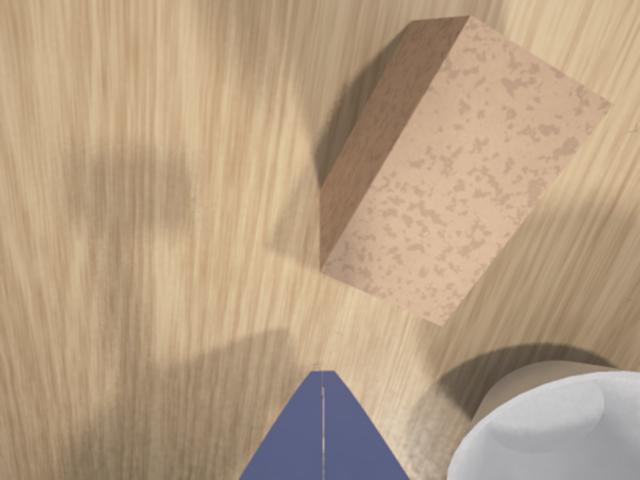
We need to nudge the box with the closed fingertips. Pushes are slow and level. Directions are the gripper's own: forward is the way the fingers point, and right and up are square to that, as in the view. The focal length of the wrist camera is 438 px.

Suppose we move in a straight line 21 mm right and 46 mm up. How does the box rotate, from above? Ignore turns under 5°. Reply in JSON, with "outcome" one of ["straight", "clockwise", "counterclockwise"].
{"outcome": "straight"}

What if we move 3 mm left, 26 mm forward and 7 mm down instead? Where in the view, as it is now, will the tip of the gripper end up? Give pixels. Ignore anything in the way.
(315, 345)
